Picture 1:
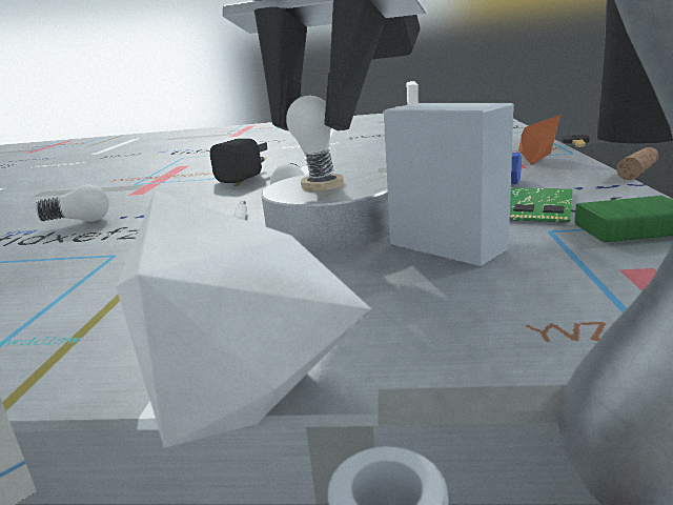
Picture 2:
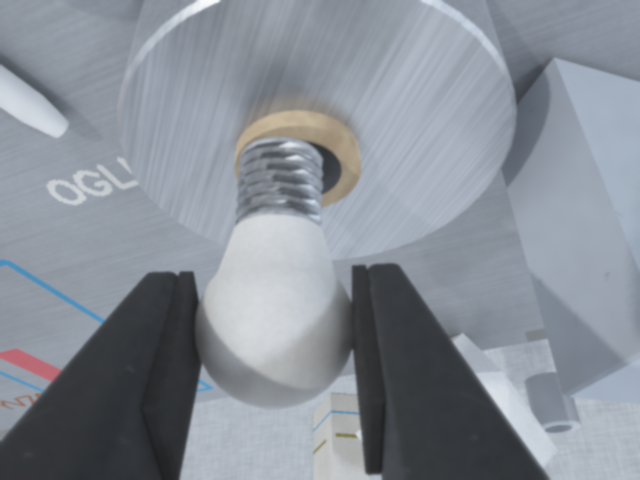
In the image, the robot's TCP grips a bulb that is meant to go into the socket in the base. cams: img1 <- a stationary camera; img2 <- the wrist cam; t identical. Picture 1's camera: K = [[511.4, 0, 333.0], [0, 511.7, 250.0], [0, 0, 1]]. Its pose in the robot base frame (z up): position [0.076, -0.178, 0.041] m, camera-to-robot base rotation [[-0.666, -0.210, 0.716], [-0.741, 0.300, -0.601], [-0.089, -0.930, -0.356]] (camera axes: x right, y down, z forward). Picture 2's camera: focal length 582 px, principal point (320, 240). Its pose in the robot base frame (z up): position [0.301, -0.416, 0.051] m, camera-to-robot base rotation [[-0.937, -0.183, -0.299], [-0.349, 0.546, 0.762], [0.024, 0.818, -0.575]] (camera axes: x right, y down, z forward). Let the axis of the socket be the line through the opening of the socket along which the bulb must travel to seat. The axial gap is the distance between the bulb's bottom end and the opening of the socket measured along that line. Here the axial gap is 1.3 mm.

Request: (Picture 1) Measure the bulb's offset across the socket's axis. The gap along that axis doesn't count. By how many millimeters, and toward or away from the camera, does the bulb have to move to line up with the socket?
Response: 5.7 mm toward the camera.

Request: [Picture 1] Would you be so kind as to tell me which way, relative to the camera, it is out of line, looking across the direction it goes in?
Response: Away from the camera

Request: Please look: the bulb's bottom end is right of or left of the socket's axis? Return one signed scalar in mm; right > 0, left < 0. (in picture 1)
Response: +0.2

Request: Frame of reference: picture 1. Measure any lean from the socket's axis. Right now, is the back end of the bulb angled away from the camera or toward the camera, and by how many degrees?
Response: Toward the camera, 9 degrees

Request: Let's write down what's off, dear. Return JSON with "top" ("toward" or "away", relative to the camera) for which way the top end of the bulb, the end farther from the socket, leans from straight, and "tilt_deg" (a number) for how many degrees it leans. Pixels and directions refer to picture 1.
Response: {"top": "toward", "tilt_deg": 9}

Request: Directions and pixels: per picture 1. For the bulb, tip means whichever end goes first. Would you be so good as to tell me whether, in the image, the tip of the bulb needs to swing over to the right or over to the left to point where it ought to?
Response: It needs to swing 6° over to the left.

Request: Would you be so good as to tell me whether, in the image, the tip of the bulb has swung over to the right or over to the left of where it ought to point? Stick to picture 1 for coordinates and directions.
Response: It has swung 6° over to the right.

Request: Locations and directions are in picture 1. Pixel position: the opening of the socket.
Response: (321, 178)

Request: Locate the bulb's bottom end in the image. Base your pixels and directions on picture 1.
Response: (321, 173)

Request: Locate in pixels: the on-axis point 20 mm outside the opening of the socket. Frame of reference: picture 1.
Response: (318, 139)

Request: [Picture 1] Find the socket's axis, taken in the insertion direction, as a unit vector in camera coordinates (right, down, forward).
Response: [0.09, 0.93, 0.36]

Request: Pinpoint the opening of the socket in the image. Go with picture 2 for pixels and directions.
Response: (298, 172)

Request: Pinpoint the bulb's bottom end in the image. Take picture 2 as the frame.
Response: (281, 158)

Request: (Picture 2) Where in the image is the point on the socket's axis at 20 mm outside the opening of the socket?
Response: (298, 268)

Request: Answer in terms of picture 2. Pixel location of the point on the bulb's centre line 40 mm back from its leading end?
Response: (273, 404)

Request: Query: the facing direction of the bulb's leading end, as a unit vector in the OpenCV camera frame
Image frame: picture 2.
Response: [0.00, -0.91, 0.41]

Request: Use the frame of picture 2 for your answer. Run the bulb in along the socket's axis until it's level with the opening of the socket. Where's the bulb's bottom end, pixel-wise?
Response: (281, 152)

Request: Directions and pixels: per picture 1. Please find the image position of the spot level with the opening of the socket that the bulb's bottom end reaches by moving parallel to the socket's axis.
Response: (321, 176)
